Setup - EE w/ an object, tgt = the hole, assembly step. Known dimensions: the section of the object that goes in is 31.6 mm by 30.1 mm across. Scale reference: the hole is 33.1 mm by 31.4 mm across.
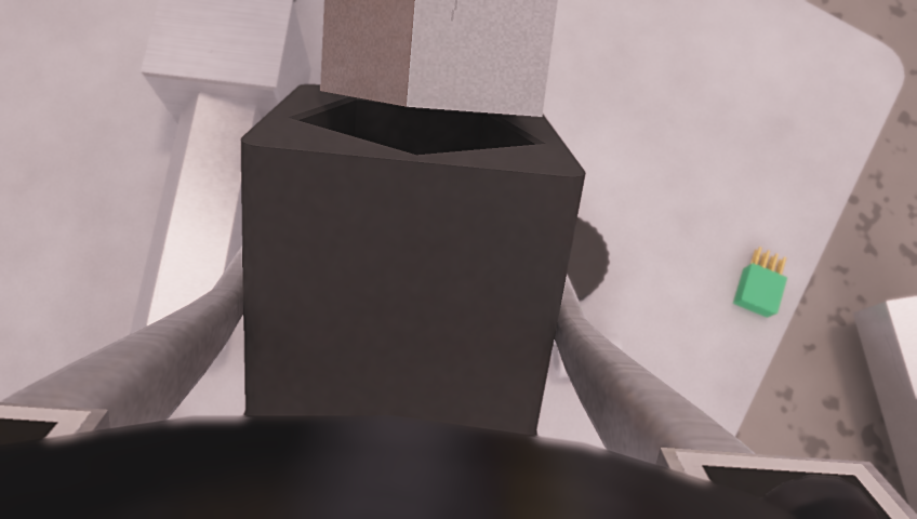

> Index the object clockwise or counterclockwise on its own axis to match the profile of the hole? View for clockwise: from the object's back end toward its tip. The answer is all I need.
counterclockwise
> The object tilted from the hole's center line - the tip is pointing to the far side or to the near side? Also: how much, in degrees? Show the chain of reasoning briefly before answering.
If it were straight, the object would be seen about 80° from end-on
It's seen about 87° from end-on
Its back end leans 87 - 80 = 7° to the far side, so its tip points to the near side
Final answer: near side, 7 degrees
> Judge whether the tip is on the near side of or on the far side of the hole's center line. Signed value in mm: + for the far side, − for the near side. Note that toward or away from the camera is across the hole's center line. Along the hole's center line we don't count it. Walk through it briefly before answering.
Tip at (436, 102), hole at (419, 121)
Gap along the axis ≈ 2.1 mm
Pushed straight in, it lands at (435, 116)
Its miss has a component of 6.4 px to the far side
Scale that way ≈ 1.47 px/mm
Offset = 6.4 / 1.47 = 4.4 mm
Final answer: 4.4
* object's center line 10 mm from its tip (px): (443, 30)
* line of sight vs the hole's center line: 78 degrees
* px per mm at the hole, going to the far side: 1.5
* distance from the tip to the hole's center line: 4.9 mm
